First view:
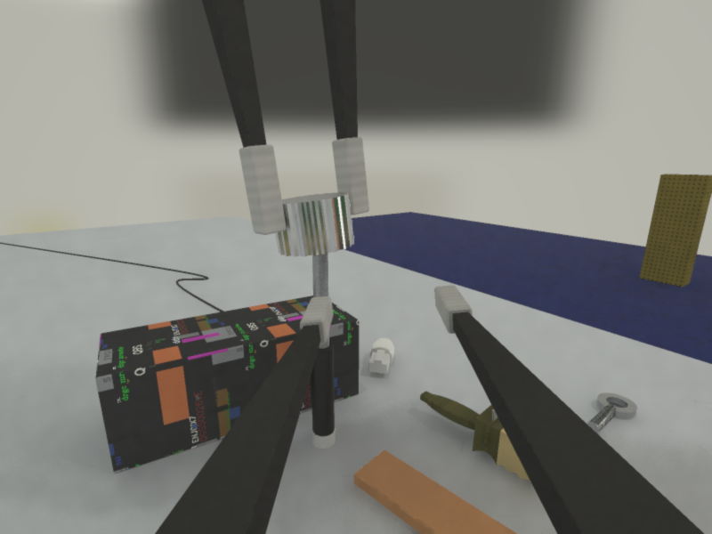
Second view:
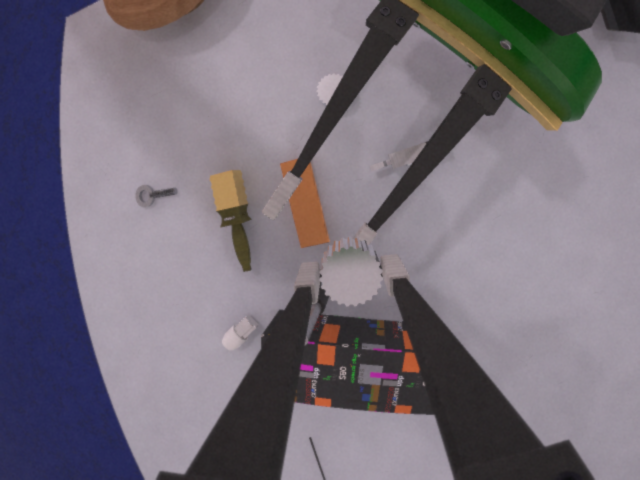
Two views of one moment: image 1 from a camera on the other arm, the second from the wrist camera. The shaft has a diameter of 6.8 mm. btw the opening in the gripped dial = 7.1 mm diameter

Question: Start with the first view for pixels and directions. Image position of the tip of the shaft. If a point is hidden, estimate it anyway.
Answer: (320, 254)
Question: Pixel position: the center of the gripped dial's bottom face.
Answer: (316, 246)
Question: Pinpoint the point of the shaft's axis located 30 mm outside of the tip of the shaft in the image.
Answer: (318, 182)
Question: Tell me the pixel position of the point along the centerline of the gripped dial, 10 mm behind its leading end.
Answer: (311, 213)
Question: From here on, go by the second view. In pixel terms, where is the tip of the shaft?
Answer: (301, 340)
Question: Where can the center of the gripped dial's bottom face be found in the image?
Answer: (350, 264)
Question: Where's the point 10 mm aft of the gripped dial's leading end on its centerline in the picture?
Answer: (350, 273)
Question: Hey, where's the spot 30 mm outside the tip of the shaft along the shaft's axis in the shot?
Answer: (286, 372)
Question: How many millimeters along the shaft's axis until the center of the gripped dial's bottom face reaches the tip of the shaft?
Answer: 14 mm
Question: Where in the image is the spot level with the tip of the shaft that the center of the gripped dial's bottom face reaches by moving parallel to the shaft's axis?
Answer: (352, 256)
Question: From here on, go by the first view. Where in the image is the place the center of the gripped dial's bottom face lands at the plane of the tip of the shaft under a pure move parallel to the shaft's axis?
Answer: (317, 289)
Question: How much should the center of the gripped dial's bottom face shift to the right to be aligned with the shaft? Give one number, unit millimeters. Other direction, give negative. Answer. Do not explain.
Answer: 1
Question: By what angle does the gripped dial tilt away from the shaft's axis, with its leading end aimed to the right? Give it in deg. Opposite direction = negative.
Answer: 7
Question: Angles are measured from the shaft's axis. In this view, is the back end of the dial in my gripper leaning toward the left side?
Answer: Yes
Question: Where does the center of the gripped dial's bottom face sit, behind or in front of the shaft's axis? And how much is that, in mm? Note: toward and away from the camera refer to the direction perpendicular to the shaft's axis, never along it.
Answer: 48 mm in front
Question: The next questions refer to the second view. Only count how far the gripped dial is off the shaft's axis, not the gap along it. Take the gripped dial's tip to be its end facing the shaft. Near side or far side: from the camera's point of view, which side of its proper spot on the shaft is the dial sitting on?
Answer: Near side
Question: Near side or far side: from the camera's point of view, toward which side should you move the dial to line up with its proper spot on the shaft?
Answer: Far side
